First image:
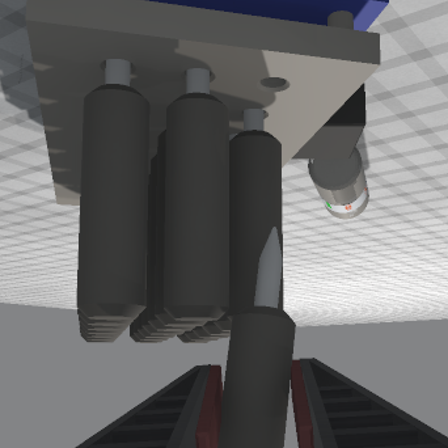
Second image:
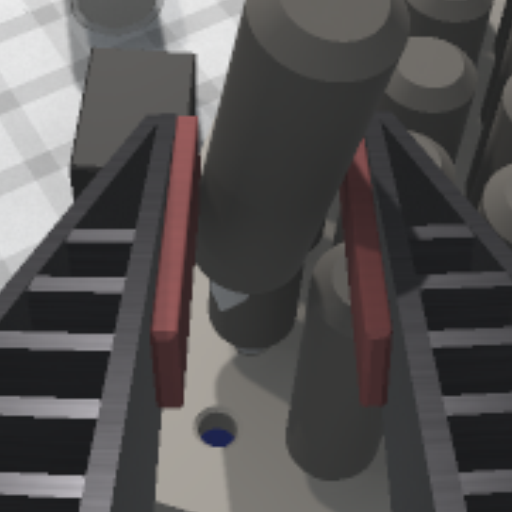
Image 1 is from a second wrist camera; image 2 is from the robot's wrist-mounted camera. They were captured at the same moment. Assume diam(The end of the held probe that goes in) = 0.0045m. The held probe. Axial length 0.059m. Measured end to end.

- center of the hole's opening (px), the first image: [273, 84]
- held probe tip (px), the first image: [274, 227]
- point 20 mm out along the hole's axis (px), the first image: [274, 181]
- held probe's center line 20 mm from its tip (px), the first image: [263, 326]
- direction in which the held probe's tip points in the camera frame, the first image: [0.11, -0.95, 0.28]
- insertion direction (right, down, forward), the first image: [-0.01, -0.99, 0.15]
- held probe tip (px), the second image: [222, 308]
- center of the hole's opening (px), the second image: [217, 427]
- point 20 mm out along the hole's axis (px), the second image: [220, 361]
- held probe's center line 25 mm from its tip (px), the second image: [257, 212]
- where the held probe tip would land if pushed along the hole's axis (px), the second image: [218, 410]
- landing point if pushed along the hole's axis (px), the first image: [272, 90]
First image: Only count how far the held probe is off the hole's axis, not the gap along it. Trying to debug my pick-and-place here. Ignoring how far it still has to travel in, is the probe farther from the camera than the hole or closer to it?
Farther
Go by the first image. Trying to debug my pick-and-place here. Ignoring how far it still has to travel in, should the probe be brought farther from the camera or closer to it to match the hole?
Closer
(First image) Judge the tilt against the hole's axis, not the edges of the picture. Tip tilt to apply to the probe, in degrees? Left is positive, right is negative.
+7°
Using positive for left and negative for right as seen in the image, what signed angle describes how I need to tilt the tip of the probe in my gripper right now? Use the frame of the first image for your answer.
7°
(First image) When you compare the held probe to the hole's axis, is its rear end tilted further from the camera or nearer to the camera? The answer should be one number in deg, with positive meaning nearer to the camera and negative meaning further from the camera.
8
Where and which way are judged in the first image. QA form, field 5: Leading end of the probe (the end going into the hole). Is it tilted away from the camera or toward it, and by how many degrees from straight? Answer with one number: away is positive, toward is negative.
8°
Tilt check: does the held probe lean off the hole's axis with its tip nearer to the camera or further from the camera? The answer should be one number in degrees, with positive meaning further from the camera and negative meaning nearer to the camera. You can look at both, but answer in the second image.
8
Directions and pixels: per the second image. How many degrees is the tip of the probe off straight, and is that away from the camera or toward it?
8°, away from the camera
